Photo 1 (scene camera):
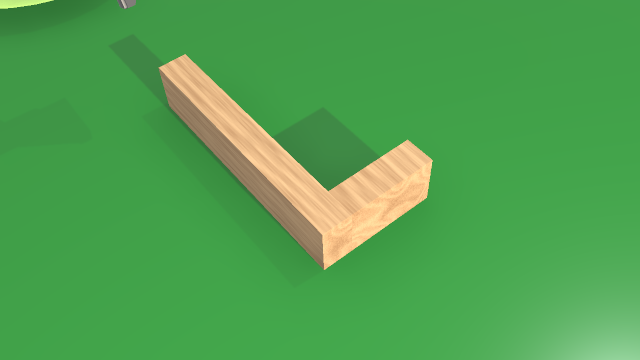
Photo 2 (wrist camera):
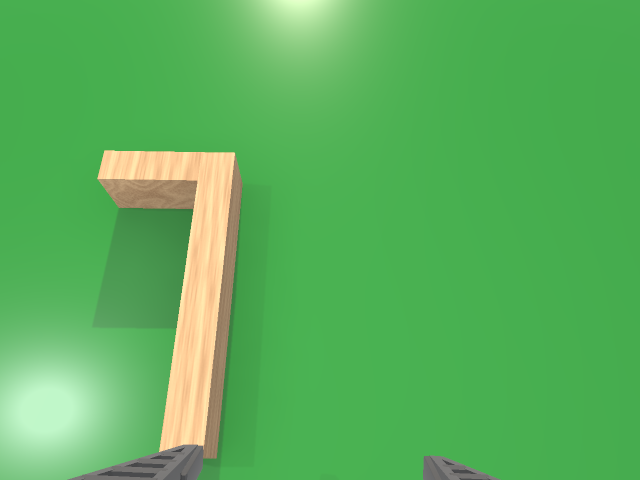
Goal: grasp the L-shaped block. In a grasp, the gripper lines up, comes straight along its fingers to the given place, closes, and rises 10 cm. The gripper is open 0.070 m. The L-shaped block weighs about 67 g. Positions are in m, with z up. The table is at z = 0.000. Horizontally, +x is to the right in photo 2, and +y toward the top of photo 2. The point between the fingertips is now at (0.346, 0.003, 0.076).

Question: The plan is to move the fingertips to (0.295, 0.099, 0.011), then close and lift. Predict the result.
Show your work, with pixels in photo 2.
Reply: Open fingertips: (149, 260) and (282, 266)
Their height above the table: 0.011 m
Way in: clear.
The fingers overlap it by 0.023 m from their tips.
Width at the pads: 0.017 m
Once gripped, the pads press on it head-on.
Weight: about 67 g
Center of mass: (194, 262)
The pads can hold that.
Answer: It's held firmly, and lifts cleanly.

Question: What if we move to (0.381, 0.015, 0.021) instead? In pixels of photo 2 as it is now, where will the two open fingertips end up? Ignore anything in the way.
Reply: (312, 431) and (474, 438)

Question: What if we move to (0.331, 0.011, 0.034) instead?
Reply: (188, 437) and (361, 445)
